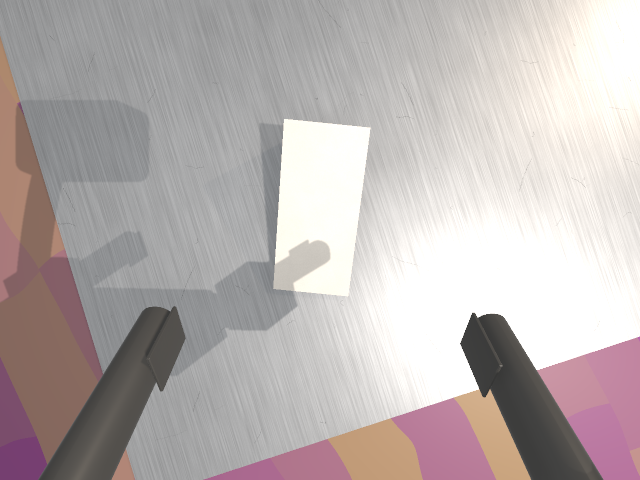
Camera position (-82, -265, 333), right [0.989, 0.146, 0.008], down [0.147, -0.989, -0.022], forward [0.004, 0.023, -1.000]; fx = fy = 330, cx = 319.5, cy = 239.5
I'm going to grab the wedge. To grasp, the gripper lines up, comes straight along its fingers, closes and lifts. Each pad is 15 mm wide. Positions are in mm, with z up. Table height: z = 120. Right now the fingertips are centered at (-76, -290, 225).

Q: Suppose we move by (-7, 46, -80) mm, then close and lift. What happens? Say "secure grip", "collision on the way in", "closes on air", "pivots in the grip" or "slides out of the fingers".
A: closes on air

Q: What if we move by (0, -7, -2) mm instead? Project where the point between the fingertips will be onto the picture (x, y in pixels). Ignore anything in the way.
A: (320, 345)

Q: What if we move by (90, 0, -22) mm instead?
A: (549, 345)

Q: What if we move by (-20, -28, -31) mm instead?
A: (264, 366)

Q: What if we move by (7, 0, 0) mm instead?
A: (345, 328)

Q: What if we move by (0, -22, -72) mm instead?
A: (315, 333)

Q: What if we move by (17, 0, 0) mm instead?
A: (374, 332)

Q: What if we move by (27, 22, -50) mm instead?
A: (385, 262)

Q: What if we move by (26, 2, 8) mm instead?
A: (411, 335)
